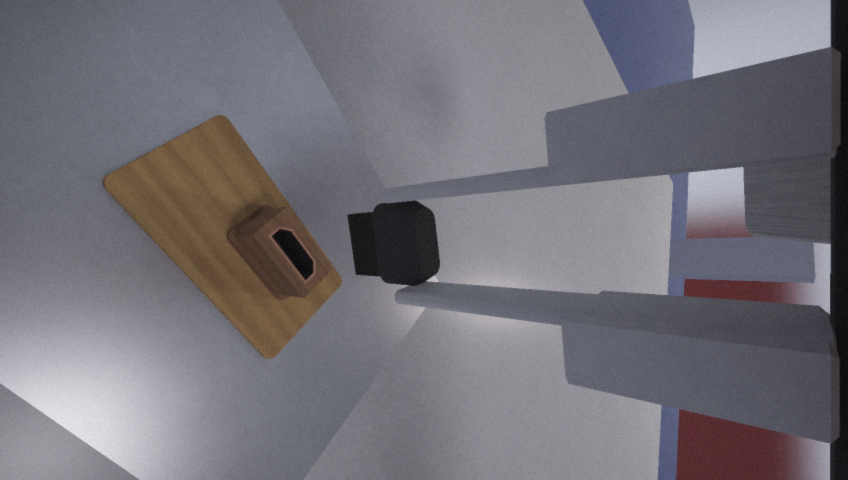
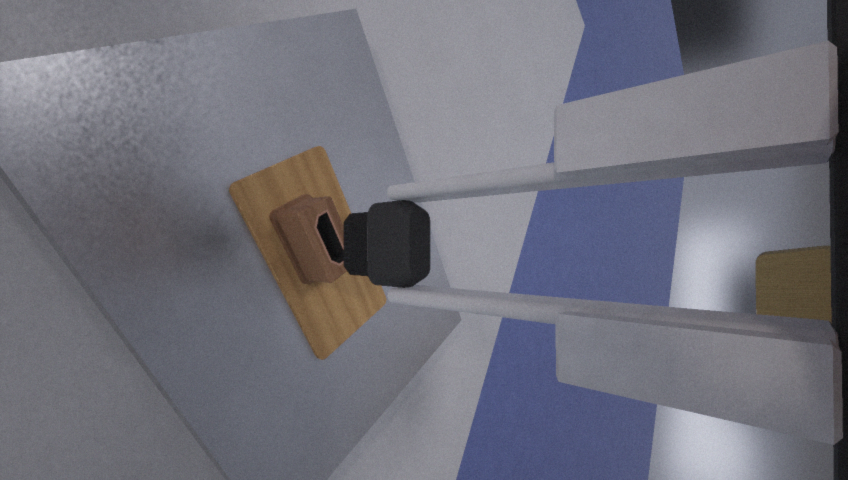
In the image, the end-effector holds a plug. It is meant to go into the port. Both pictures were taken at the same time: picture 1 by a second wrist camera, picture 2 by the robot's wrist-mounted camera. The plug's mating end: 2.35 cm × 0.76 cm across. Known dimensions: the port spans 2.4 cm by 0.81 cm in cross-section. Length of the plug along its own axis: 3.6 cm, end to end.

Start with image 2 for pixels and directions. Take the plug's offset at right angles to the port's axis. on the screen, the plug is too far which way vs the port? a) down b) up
a
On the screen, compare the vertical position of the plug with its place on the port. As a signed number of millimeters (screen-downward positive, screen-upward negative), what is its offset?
+2 mm
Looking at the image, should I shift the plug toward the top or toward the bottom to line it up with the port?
Shift it toward the top of the image.
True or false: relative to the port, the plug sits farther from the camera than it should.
False
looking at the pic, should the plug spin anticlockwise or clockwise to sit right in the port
anticlockwise
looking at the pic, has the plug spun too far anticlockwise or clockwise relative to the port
clockwise
